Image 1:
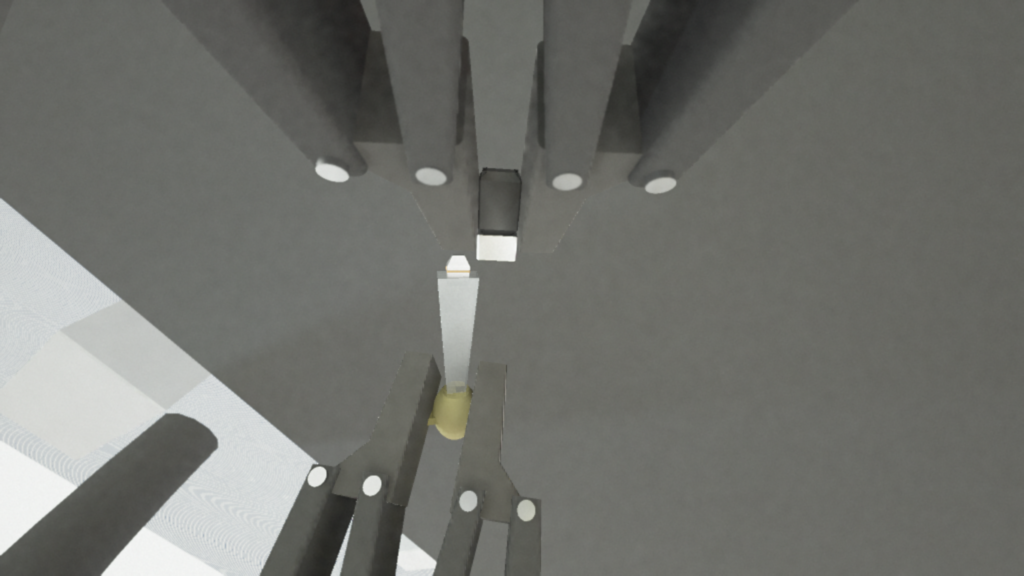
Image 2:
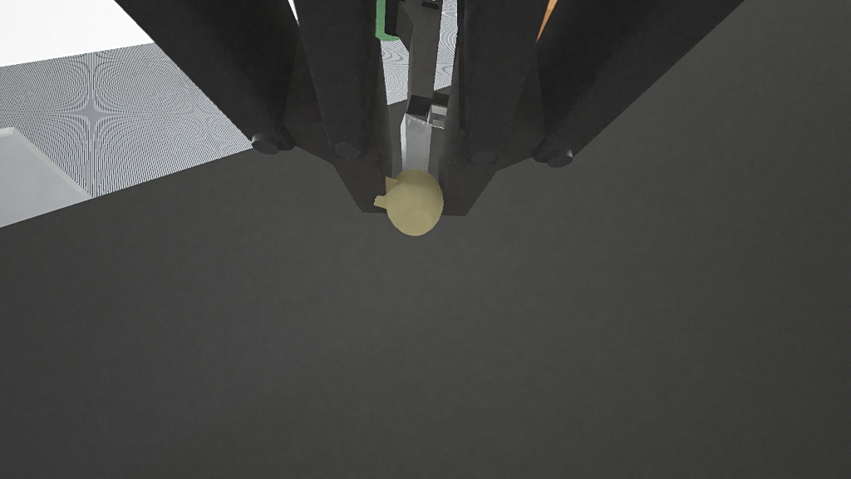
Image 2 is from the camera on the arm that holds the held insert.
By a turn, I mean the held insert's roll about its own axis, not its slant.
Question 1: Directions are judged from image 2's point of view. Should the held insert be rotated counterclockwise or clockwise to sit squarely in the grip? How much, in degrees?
19 degrees counterclockwise

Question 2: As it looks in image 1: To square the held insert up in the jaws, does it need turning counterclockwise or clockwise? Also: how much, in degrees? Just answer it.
19 degrees clockwise

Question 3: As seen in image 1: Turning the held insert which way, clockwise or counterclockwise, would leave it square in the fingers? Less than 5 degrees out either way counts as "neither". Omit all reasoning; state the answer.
Clockwise

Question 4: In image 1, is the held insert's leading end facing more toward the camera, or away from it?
Toward
